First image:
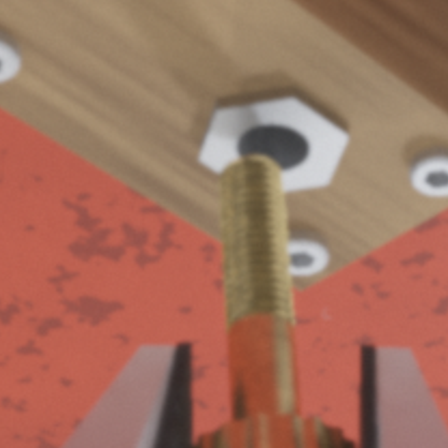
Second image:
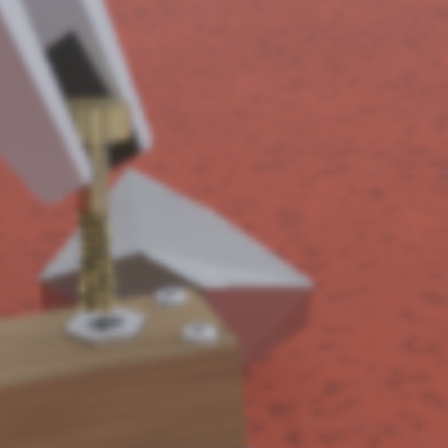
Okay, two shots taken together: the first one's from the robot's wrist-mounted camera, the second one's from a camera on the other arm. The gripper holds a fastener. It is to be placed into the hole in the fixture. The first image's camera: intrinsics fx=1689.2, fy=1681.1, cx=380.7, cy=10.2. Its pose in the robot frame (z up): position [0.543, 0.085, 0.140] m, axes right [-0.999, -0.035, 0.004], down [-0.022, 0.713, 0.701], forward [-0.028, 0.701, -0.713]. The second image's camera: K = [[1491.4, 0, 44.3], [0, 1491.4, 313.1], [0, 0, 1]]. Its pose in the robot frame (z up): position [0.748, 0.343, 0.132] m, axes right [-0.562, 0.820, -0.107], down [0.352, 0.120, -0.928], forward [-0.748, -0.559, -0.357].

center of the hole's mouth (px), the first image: (273, 148)
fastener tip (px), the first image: (250, 174)
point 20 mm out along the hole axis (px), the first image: (263, 324)
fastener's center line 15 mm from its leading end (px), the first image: (259, 306)
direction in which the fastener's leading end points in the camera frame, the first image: [-0.10, -0.70, 0.71]
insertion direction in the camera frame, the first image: [0.00, -0.70, 0.71]
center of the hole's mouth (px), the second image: (105, 323)
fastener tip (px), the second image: (97, 309)
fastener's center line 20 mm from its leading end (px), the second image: (92, 196)
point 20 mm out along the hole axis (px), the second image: (94, 213)
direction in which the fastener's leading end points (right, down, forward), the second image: [0.05, 0.96, 0.28]
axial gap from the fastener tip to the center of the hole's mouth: 3.2 mm
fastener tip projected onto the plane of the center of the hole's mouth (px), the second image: (99, 327)
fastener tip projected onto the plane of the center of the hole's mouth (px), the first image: (252, 148)

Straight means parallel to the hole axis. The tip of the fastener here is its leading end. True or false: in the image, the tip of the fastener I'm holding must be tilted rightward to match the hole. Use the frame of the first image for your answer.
True

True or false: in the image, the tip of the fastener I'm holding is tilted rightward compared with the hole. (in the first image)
False

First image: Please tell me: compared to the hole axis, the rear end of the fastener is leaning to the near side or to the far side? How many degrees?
1 degree to the near side

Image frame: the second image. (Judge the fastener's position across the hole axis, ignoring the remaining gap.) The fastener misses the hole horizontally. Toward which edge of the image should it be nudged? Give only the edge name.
right

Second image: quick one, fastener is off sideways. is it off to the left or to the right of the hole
to the left
